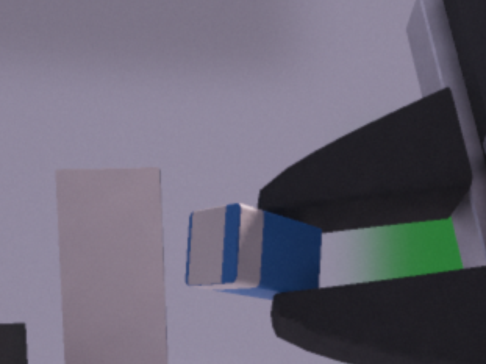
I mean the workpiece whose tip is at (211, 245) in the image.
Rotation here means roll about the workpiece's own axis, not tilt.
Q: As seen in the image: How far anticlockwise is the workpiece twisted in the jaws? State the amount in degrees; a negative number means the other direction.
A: -17
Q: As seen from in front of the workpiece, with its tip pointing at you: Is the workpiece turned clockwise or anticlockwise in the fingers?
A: clockwise
